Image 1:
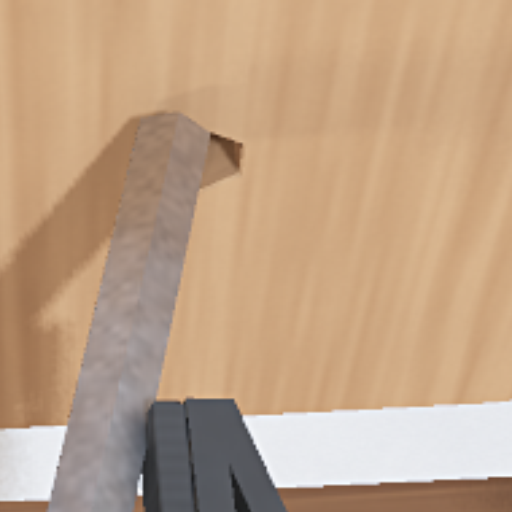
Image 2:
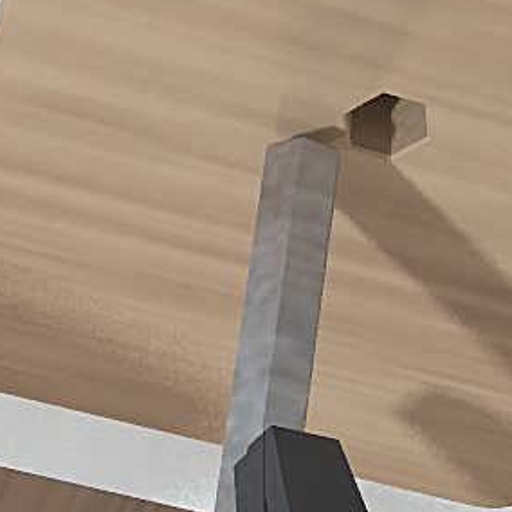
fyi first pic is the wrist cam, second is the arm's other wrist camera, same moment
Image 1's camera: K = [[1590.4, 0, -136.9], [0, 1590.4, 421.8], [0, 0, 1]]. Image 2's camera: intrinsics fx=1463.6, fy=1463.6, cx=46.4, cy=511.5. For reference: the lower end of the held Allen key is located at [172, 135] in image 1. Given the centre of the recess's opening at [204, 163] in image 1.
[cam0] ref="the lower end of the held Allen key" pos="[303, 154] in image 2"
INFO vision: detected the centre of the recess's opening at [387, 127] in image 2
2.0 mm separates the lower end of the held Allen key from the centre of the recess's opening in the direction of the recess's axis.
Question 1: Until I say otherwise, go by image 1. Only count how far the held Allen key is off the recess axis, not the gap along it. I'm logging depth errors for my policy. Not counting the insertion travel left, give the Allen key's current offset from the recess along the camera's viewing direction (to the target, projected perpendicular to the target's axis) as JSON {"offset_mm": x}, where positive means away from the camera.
{"offset_mm": -6.1}
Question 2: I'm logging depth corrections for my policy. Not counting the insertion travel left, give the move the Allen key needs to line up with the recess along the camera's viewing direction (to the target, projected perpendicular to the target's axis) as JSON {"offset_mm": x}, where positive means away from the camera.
{"offset_mm": 6.1}
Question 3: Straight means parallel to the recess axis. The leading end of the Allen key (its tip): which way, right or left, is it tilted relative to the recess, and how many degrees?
Right, 15°
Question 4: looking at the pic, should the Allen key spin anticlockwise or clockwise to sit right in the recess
anticlockwise
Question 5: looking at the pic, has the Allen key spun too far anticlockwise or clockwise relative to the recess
clockwise
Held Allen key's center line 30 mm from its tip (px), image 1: [103, 445]
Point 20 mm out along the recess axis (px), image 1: [234, 355]
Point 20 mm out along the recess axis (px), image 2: [385, 330]
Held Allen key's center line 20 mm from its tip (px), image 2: [271, 388]
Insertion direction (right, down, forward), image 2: [0.12, -0.86, 0.49]
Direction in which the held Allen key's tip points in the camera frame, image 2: [0.17, -0.95, 0.25]
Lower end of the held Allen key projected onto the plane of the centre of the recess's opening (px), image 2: [304, 135]
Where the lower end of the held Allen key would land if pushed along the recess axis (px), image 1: [169, 117]
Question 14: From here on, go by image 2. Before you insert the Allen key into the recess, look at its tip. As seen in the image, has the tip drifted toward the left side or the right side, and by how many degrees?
The right side, 5 degrees
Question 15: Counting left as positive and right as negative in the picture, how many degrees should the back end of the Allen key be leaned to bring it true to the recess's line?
-5°
